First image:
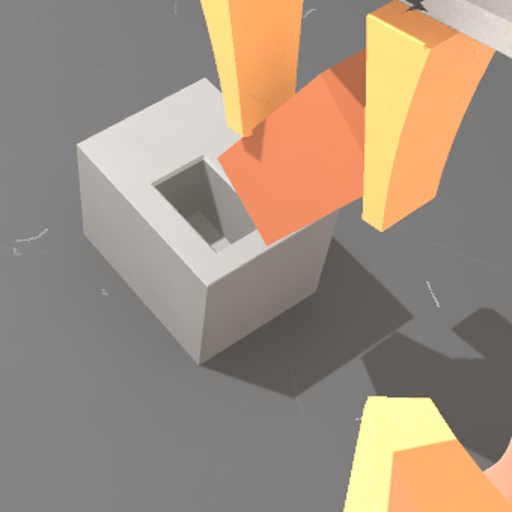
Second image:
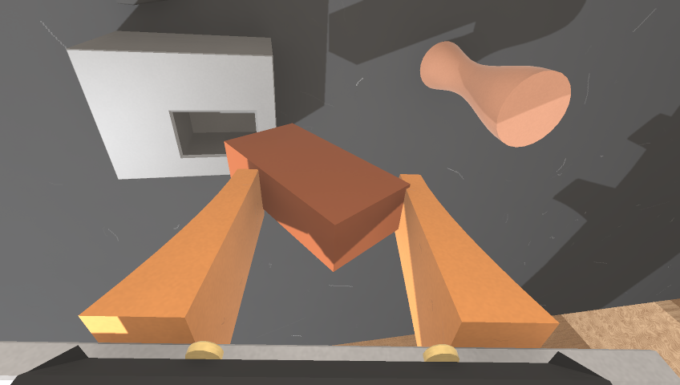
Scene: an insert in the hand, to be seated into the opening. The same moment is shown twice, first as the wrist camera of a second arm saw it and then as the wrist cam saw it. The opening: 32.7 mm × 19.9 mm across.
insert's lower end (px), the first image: (262, 190)
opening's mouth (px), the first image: (210, 202)
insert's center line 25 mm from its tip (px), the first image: (304, 162)
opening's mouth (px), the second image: (217, 134)
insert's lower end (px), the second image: (262, 150)
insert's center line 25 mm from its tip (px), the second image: (300, 176)
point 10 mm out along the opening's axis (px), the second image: (215, 144)
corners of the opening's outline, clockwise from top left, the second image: (171, 112), (254, 112), (258, 153), (182, 156)
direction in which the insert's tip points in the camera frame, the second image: [-0.67, -0.43, 0.60]
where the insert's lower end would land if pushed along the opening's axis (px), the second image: (262, 128)
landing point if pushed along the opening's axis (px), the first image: (254, 238)
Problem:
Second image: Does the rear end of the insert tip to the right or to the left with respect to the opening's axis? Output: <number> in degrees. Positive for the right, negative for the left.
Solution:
+29
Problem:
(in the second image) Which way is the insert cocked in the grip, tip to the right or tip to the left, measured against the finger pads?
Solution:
left
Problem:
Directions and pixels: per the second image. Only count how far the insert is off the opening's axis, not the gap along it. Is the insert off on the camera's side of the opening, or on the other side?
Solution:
the camera's side
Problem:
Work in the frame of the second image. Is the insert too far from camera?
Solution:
No
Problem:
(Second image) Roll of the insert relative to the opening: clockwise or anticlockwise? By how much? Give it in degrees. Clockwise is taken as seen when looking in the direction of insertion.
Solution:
1° anticlockwise
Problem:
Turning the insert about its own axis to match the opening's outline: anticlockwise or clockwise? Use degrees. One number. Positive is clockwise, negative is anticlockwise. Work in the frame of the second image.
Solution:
+1
